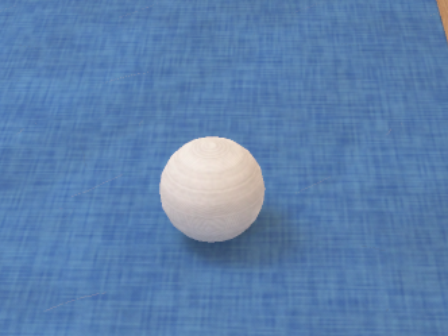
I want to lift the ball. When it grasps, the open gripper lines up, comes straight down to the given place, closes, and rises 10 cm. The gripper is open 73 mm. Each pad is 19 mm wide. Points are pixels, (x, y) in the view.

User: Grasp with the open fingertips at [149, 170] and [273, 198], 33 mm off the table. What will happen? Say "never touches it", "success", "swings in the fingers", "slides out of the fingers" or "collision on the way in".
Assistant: success
